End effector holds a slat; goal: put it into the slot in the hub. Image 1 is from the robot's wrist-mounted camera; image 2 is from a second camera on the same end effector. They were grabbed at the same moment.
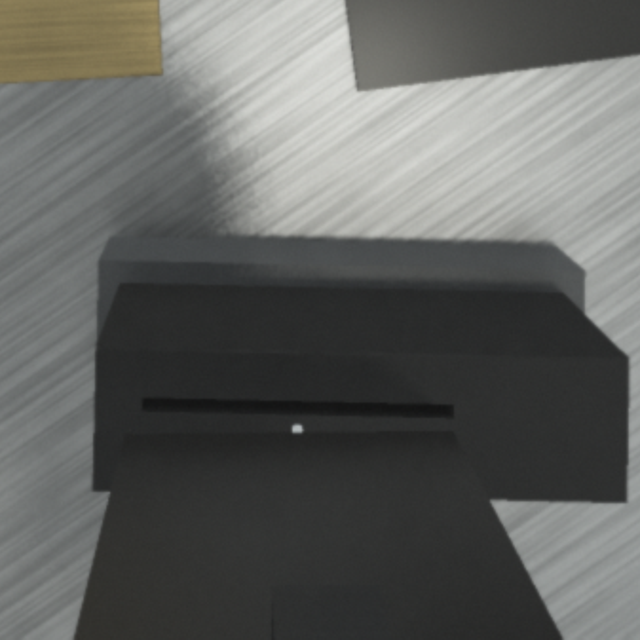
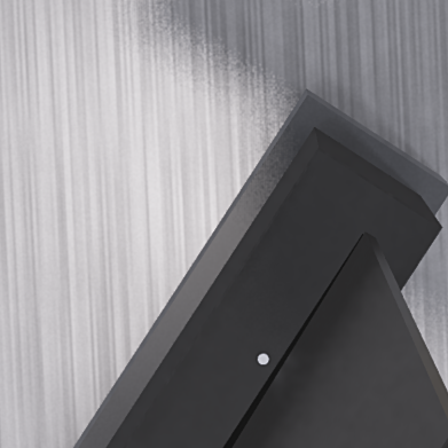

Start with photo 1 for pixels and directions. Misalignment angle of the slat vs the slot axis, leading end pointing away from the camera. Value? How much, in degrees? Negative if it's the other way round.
2
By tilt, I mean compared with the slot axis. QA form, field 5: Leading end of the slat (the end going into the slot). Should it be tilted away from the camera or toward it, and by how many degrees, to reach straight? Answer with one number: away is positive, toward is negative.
-2°
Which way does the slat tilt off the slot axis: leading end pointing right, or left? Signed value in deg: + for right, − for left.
-1
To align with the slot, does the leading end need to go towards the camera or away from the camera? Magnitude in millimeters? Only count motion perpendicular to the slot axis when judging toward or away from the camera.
0.6 mm towards
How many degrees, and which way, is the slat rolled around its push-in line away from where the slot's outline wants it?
2° counterclockwise.
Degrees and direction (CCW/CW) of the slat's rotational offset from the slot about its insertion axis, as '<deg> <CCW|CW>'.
2 CCW
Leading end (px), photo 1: [289, 438]
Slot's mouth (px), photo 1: [297, 408]
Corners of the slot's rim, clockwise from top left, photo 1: [141, 397], [454, 404], [453, 418], [141, 411]
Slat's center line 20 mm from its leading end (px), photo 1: [296, 491]
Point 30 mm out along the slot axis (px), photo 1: [308, 490]
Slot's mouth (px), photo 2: [281, 370]
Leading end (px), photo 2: [283, 375]
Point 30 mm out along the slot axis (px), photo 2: [280, 425]
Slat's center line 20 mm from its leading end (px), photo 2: [286, 415]
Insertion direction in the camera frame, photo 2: [0.01, -0.02, 1.00]
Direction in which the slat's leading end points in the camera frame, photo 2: [-0.02, -0.05, 1.00]
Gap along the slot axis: 10.5 mm
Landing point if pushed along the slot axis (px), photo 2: [283, 358]
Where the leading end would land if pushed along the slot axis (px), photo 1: [286, 412]
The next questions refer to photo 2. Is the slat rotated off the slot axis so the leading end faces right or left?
Left
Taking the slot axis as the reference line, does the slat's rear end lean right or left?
Right
